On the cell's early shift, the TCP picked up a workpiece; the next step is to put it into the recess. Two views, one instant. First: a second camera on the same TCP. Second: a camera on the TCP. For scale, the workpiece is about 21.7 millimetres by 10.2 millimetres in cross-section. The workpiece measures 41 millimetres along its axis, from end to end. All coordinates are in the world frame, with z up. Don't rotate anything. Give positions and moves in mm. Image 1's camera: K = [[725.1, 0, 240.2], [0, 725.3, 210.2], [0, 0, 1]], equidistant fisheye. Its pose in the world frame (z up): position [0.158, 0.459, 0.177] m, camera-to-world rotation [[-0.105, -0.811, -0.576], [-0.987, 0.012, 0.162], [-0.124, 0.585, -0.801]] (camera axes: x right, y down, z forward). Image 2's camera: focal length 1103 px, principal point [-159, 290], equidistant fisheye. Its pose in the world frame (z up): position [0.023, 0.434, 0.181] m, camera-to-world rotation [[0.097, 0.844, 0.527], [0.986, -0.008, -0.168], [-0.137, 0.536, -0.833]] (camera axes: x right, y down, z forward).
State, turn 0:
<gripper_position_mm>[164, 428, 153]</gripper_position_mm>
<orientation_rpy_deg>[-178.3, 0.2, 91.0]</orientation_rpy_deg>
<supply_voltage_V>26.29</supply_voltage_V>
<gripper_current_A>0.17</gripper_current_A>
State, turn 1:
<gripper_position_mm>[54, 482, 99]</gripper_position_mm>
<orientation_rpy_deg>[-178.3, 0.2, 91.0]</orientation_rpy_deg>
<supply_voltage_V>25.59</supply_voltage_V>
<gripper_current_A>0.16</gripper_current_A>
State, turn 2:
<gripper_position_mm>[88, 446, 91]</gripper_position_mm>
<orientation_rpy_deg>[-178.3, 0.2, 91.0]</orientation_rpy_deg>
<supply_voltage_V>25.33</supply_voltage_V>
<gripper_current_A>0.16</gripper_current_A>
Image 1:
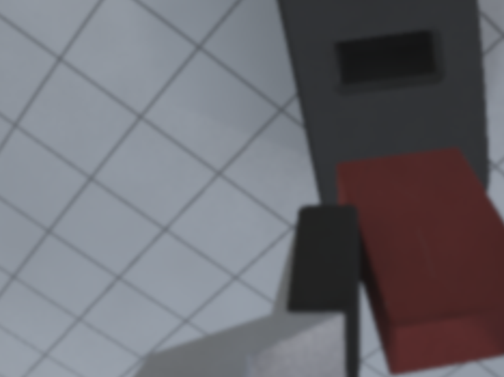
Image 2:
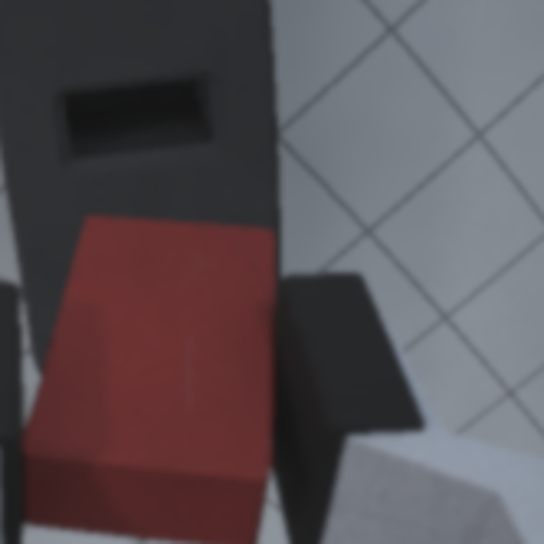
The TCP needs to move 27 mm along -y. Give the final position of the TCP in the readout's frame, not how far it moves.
[88, 419, 91]

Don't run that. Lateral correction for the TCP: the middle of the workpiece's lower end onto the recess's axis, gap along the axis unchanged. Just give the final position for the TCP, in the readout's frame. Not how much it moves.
[91, 446, 91]
